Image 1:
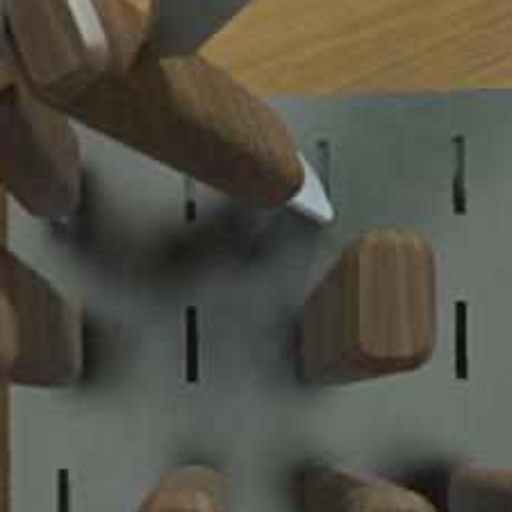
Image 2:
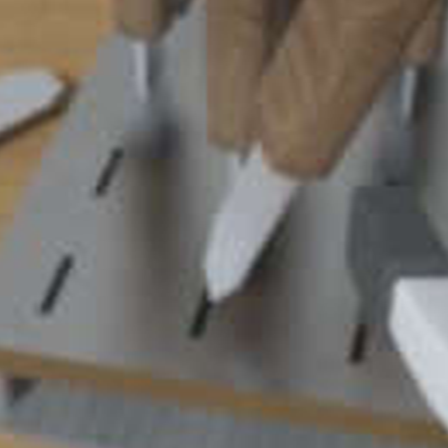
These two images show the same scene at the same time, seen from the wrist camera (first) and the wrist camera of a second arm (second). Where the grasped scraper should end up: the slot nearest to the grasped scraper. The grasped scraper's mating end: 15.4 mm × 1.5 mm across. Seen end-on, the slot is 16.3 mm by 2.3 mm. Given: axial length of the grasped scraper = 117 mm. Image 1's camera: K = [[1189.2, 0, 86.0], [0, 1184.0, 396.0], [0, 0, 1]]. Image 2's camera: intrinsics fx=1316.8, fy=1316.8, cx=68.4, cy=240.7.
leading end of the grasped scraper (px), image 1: (323, 195)
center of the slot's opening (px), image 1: (322, 179)
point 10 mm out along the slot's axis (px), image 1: (327, 169)
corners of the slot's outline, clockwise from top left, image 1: (316, 141), (328, 140), (329, 217), (317, 217)
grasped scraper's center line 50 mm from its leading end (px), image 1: (238, 143)
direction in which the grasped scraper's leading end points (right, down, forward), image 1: [0.47, 0.03, 0.88]
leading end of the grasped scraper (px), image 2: (209, 281)
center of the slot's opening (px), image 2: (204, 306)
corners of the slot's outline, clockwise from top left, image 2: (208, 275), (220, 277), (200, 339), (187, 337)
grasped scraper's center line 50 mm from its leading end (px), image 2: (322, 79)
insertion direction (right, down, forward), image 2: [0.08, 0.76, 0.65]
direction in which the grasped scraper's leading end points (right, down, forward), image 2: [-0.27, 0.64, 0.72]
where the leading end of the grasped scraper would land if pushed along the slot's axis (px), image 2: (209, 292)
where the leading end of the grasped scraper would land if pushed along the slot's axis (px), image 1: (322, 197)
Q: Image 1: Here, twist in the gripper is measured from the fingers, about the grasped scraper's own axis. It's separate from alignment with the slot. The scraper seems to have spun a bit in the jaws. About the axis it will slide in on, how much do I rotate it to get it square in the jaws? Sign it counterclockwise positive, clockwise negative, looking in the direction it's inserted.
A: -22°
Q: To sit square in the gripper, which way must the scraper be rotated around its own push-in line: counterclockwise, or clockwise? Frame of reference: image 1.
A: It must be rotated clockwise, by 22 degrees.
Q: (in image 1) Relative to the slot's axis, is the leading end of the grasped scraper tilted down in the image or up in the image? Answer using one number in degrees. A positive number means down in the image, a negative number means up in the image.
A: 1
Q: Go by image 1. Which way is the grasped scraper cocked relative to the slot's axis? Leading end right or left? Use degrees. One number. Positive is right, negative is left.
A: 22
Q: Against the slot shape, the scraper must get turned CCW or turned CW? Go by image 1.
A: CW
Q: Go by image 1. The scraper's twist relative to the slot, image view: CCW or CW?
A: CCW
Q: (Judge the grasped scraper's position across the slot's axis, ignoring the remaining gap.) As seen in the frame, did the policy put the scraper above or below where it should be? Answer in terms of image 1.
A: Below
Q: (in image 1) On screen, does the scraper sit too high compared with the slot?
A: No
